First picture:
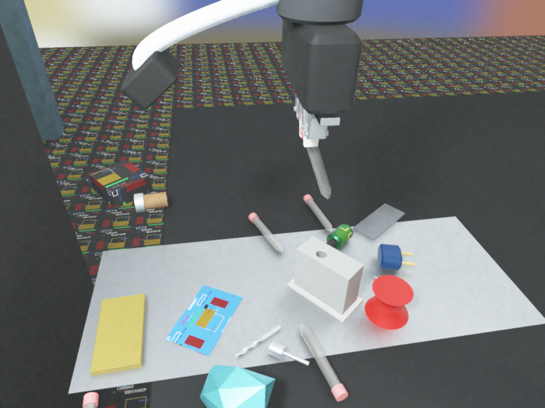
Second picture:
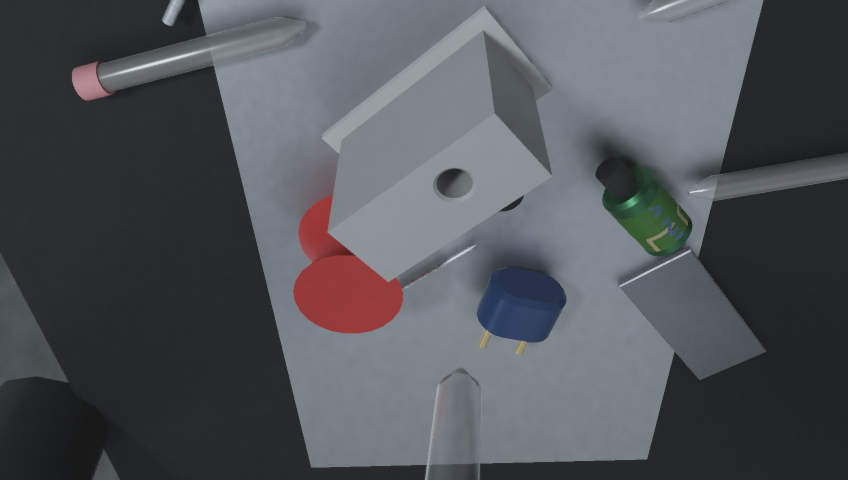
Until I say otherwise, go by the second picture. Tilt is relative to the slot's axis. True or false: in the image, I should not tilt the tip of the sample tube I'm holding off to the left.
False
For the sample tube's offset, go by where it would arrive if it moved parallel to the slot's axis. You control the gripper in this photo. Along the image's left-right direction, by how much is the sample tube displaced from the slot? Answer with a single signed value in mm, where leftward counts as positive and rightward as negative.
+0.9 mm
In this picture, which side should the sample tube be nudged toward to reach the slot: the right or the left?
It should be nudged toward the right.
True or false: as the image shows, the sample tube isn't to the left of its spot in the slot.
False
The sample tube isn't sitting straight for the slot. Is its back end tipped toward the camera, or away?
Toward
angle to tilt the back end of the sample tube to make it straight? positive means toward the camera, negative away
-20°
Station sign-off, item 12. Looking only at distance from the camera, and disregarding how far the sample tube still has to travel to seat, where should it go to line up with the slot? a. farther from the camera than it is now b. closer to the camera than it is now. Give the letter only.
a
